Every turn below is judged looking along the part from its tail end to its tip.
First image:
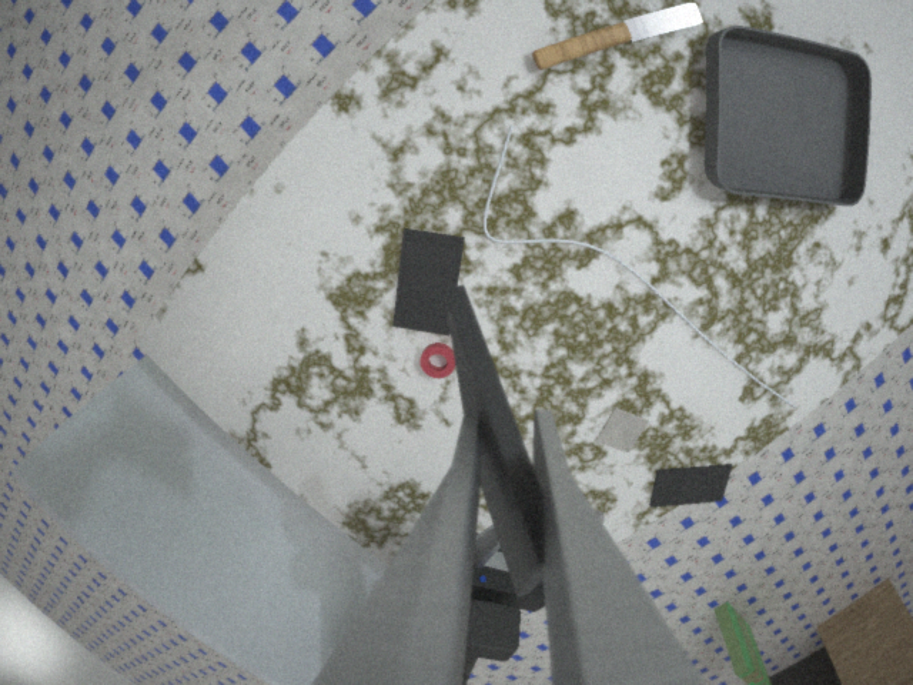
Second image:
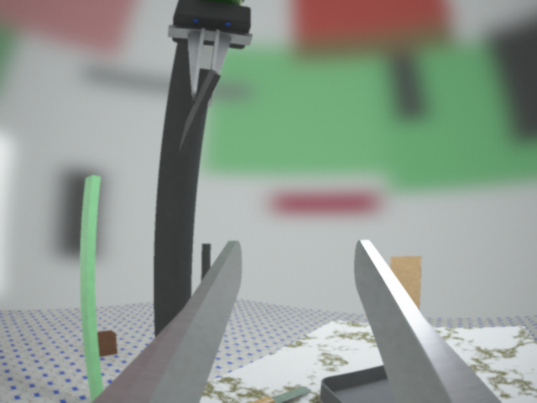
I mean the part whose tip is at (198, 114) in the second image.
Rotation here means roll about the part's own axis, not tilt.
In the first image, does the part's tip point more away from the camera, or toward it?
away

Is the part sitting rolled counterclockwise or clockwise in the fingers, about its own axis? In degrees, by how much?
counterclockwise, 18°

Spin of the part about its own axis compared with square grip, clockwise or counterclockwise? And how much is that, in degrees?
counterclockwise, 18°
